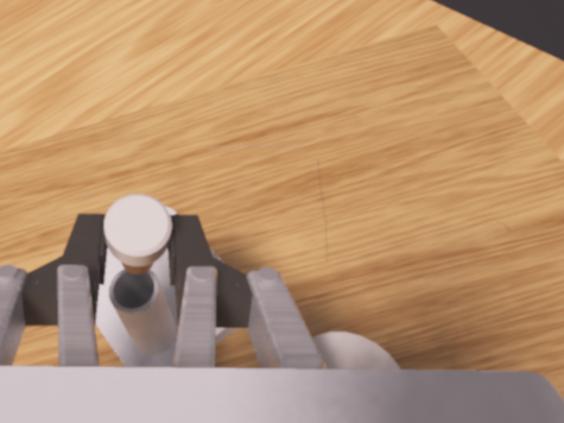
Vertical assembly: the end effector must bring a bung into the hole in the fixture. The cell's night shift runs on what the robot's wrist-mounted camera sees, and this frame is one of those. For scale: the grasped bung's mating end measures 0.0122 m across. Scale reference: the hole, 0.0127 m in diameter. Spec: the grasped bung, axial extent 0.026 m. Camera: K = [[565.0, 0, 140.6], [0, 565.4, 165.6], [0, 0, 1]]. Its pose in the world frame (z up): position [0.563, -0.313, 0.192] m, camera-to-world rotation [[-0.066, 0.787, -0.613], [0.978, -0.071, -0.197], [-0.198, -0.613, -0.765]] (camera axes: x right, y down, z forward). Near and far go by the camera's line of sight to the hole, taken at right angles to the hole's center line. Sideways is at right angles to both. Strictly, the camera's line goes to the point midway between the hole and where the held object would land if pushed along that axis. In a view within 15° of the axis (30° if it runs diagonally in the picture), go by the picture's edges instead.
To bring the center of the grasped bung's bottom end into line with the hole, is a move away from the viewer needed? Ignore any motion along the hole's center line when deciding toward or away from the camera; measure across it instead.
No
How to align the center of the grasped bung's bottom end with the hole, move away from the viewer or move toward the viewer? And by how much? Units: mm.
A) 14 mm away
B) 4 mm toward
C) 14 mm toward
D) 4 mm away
B
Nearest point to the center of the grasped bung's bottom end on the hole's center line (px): (127, 276)
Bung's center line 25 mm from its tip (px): (137, 224)
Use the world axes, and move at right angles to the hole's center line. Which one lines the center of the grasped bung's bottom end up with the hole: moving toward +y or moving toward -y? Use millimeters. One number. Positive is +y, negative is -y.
-2
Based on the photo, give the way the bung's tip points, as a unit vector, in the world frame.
[-0.16, -0.22, -0.96]
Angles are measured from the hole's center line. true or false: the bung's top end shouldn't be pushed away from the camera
false
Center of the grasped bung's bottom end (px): (137, 257)
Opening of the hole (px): (133, 288)
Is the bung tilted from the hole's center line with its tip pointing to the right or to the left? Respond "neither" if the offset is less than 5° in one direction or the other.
Left
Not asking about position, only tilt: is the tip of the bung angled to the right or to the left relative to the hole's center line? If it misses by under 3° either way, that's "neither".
Left
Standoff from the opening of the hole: 8 mm
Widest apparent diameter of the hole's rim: 43 px
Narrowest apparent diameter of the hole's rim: 38 px
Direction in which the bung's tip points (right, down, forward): [-0.01, 0.48, 0.88]
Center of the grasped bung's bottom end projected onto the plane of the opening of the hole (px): (142, 269)
